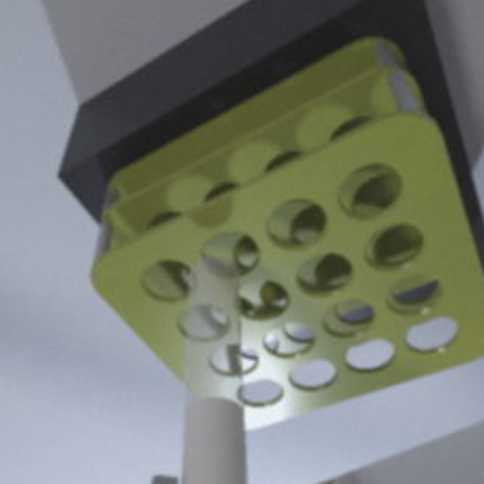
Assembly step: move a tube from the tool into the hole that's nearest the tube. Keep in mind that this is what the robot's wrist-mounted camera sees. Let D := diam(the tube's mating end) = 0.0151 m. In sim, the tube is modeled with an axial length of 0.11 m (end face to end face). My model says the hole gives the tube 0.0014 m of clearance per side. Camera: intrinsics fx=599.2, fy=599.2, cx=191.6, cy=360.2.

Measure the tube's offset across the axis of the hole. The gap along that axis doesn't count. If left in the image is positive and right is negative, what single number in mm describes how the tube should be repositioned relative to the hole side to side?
-5.3 mm
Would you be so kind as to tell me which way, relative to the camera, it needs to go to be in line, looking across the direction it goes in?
Away from the camera
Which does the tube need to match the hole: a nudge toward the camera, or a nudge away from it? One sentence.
It needs a nudge away from the camera.
